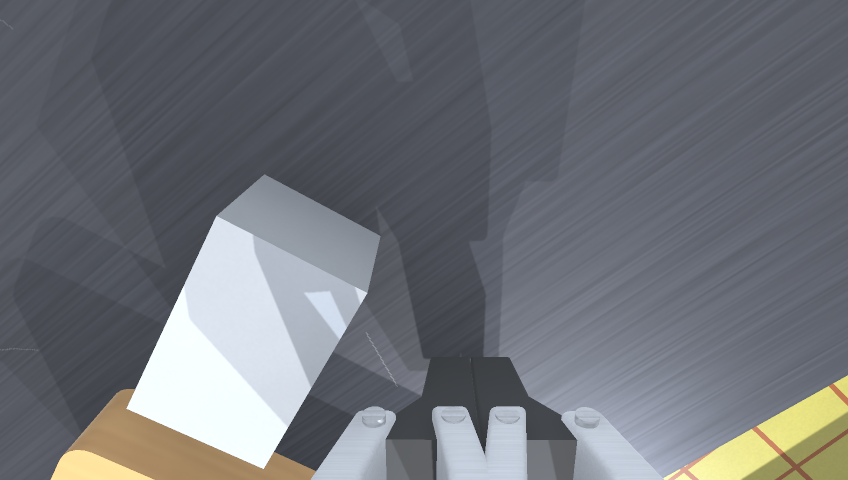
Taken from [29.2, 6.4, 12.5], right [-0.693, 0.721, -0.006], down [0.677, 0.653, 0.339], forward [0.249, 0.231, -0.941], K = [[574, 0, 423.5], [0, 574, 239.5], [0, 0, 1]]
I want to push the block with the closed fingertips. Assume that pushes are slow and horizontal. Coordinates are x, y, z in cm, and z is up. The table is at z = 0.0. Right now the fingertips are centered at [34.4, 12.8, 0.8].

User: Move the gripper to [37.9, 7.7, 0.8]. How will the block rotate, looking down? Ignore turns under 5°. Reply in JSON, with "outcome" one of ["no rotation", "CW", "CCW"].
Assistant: {"outcome": "CW"}

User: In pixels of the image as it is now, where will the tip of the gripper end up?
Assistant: [212, 359]

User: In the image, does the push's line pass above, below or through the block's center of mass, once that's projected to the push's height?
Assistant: Below it
